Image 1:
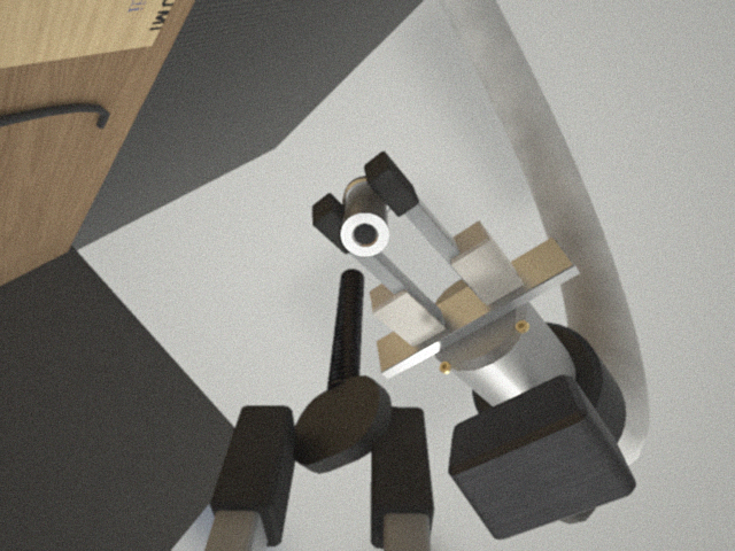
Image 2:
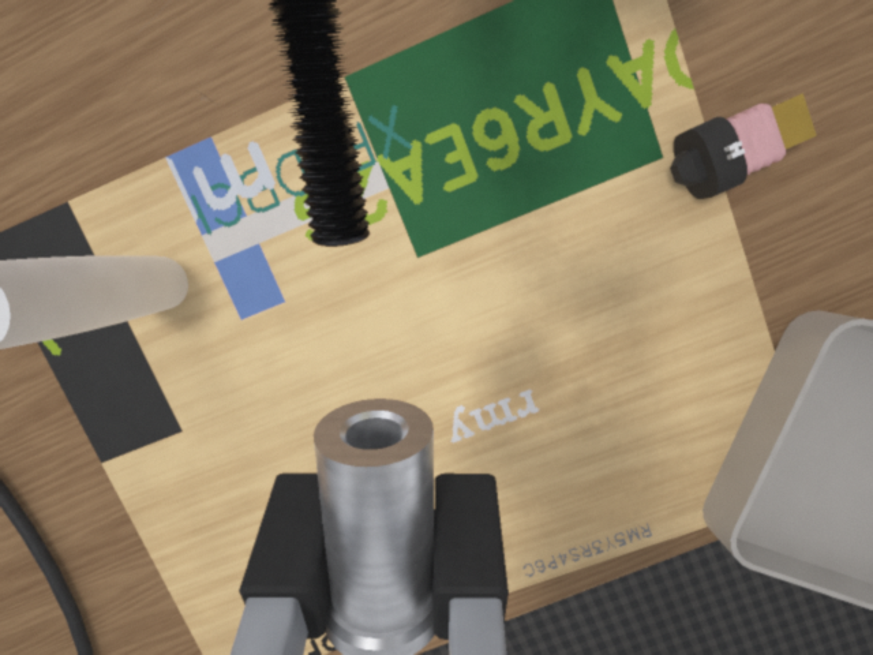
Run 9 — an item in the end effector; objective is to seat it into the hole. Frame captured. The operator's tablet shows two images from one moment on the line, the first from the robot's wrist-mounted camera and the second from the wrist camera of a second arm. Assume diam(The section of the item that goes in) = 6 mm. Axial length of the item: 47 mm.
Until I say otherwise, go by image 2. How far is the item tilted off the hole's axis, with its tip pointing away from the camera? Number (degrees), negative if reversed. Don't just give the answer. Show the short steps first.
If it were straight, the item would be seen about 78° from end-on
It's seen about 74° from end-on
Its back end leans 78 - 74 = 4° nearer to the camera, so its tip points further from the camera
Final answer: +4
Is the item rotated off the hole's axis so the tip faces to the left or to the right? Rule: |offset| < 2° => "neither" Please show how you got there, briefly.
Tip at (341, 238)
10 mm back along its center line: (324, 130)
If it were straight, that would be at (333, 130)
The difference has a component of 8.9 px to the left
At about 11.2 px/mm, that's 8.9 / 11.2 = 0.8 mm
Its back end leans asin(0.8 / 10) = 5° that way, so its tip points to the right
Final answer: right
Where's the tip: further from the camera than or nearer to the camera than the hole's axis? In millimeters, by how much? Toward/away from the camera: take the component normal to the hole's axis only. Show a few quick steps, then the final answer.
Image 2: tip at (341, 238), hole at (374, 429)
Image 1: tip at (352, 277), hole at (365, 235)
Let g be the gap along the axis, d the offset away from image 2's camera, and s the offset to the right in image 2
s ≈ -2.1 mm
In image 2 it looks 18.8 mm out along the axis: 0.83 g + 0.55 d + 0.01 s = 18.8
In image 1 it looks 10.3 mm out along the axis: 0.44 g - 0.56 d - 0.7 s = 10.3
Solving: g = 21.8 mm, d = 1.3 mm
Final answer: further, 1.3 mm
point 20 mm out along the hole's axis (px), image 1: (362, 271)
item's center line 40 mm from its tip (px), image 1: (340, 424)
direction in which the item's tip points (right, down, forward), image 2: [0.07, 0.89, 0.45]
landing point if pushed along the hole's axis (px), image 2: (355, 424)
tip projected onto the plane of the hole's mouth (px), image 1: (356, 237)
